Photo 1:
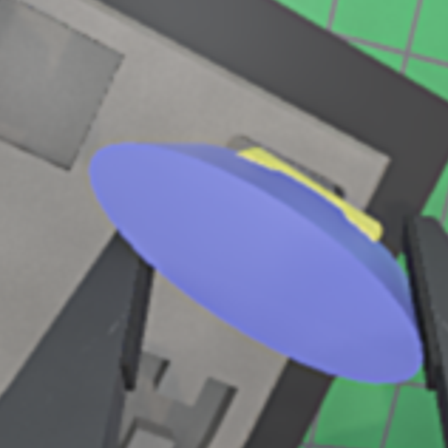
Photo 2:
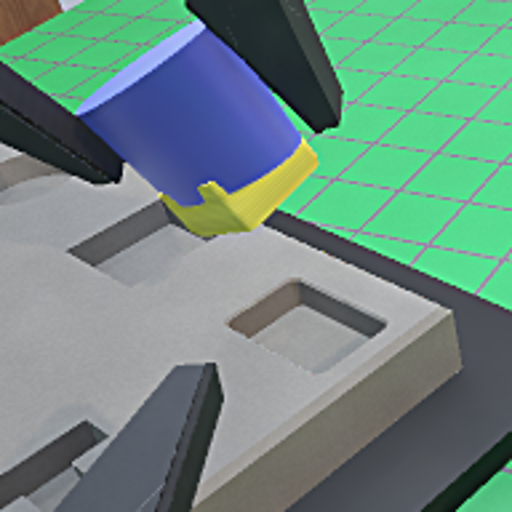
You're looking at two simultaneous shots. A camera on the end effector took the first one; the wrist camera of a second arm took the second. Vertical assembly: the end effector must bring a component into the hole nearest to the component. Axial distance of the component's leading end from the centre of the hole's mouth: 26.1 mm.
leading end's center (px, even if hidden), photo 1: (295, 224)
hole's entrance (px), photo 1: (274, 201)
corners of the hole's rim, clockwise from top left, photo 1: (235, 133), (347, 191), (310, 264), (196, 211)
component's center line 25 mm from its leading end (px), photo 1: (256, 258)
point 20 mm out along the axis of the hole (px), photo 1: (298, 218)
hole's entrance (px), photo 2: (304, 322)
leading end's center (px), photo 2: (256, 201)
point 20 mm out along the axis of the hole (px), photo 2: (278, 232)
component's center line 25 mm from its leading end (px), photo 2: (151, 80)
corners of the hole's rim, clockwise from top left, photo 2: (223, 322), (293, 276), (389, 322), (318, 374)
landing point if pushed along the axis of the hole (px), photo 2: (293, 321)
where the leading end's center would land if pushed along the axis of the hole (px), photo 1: (263, 201)
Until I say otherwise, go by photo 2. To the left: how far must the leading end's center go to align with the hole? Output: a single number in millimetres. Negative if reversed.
-2.0
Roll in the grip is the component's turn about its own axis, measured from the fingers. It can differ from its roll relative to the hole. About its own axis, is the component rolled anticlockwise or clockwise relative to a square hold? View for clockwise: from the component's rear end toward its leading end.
clockwise
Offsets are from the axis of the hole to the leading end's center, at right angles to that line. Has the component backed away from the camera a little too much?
Yes
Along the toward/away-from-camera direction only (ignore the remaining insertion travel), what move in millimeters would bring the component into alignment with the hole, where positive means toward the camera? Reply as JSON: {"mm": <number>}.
{"mm": 1.2}
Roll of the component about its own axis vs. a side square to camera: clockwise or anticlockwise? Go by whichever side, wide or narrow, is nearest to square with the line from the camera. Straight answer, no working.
anticlockwise
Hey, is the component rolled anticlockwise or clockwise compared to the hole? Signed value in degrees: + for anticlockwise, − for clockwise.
-3
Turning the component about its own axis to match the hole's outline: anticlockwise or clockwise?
anticlockwise
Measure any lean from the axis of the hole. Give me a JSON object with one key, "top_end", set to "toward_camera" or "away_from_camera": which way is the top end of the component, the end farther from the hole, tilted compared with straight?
{"top_end": "away_from_camera"}
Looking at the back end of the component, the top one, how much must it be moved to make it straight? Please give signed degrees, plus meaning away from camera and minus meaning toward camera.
-15°
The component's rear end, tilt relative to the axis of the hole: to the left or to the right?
left
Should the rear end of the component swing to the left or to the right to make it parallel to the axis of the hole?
right
